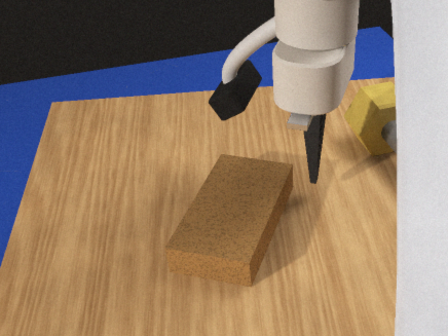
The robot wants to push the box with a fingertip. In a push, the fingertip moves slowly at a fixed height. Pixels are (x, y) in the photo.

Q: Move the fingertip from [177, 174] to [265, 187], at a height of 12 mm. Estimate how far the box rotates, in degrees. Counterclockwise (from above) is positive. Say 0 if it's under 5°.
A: -34
